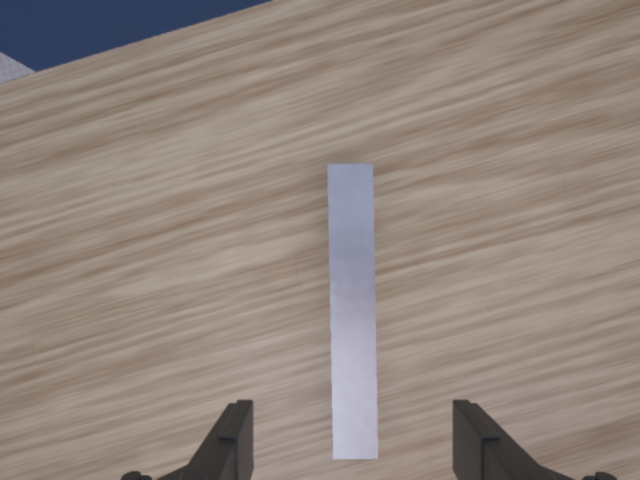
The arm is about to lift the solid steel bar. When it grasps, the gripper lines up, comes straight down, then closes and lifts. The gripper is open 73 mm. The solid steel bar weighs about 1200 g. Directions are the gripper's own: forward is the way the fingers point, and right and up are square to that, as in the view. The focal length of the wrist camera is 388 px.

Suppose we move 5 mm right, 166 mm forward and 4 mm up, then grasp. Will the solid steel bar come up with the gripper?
Yes.
